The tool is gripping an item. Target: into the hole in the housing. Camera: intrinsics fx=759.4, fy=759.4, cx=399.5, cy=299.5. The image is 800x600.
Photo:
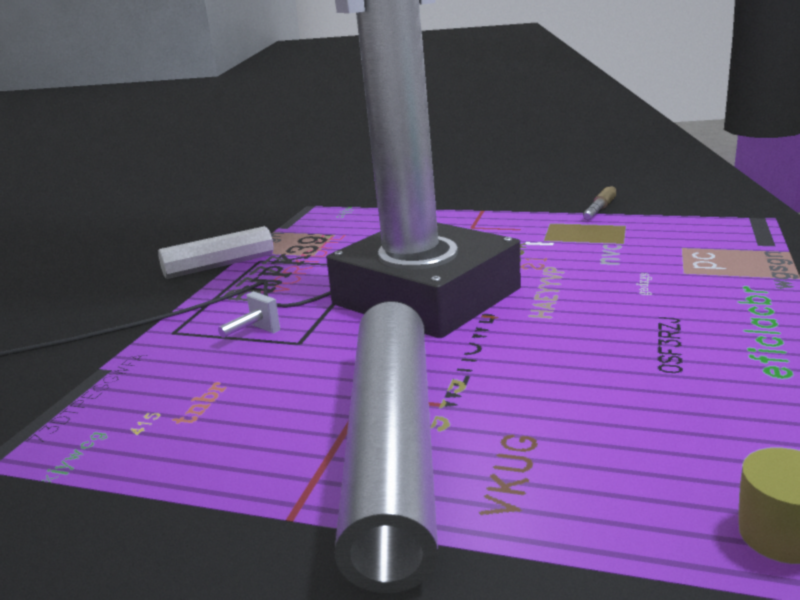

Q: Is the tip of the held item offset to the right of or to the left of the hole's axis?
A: Left
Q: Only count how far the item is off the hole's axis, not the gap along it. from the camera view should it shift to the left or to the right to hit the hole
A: to the right
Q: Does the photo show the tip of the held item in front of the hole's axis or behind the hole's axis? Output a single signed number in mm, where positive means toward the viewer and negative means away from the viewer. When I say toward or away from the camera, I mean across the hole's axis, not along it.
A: -5.8
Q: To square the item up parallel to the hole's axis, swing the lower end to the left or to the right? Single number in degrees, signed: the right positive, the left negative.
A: -1
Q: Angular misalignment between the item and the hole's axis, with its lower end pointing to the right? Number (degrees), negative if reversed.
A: +1
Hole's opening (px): (417, 248)
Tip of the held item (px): (410, 244)
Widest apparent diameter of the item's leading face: 56 px
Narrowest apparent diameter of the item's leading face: 18 px
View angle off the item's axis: 71°
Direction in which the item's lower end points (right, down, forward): [0.10, 0.92, 0.39]
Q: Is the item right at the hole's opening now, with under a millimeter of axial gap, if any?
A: Yes
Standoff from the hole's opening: 0.7 mm
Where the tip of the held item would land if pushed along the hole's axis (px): (410, 245)
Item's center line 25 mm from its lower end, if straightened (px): (406, 197)
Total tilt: 2°
